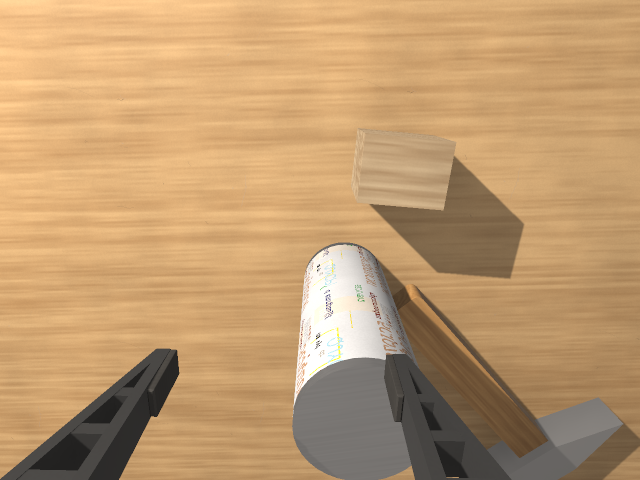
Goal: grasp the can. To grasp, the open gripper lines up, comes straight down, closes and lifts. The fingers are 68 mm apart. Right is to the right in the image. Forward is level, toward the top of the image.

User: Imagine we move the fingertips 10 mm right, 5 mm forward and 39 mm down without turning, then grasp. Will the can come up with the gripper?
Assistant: No.
